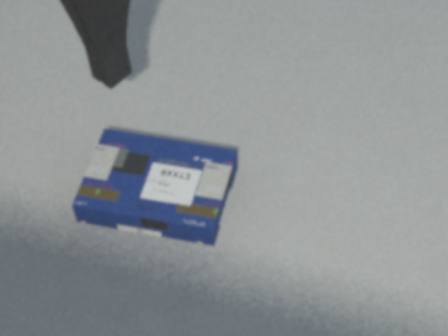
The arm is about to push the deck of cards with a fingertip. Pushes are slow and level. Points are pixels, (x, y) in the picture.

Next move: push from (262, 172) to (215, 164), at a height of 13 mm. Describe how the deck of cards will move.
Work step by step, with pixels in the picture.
In the picture, it goes mostly left.
The center of mass is at (157, 185).
The push's line passes above the center of mass.
Pushing left, above the center of mass, turns it counterclockwise.
Answer: It slides, and turns counterclockwise by about 10° (seen from above).
